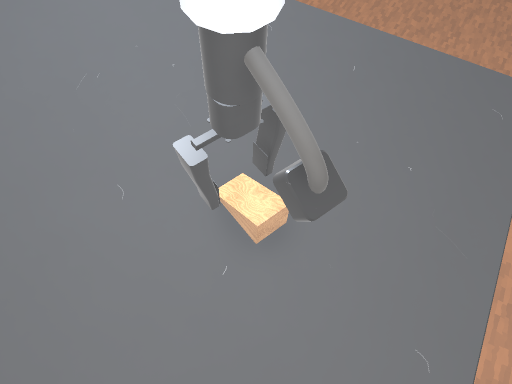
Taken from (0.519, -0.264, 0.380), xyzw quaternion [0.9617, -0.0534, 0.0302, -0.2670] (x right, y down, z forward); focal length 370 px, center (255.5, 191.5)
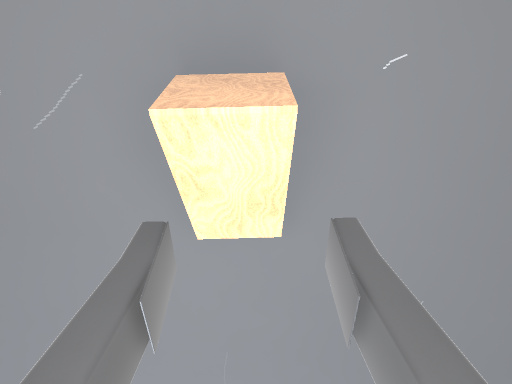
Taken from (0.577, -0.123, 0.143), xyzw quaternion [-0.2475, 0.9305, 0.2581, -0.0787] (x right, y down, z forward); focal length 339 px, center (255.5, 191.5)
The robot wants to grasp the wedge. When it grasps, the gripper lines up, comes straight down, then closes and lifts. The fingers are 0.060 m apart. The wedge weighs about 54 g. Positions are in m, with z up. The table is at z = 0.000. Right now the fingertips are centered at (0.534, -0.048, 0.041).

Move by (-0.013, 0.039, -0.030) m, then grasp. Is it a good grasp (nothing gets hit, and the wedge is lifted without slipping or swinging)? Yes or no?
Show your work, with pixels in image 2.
Open fingertips: (178, 268) and (292, 265)
Their height above the table: 0.011 m
Way in: clear.
Between the pads: nothing. They close 0.017 m to the side of it.
Answer: No

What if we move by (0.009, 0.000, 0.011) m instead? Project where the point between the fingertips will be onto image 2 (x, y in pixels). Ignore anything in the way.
(228, 255)

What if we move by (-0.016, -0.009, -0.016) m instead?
(294, 219)

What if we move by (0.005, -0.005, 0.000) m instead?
(245, 231)

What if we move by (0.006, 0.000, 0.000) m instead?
(235, 238)

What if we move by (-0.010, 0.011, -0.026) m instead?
(258, 232)

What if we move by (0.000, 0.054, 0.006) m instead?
(190, 335)
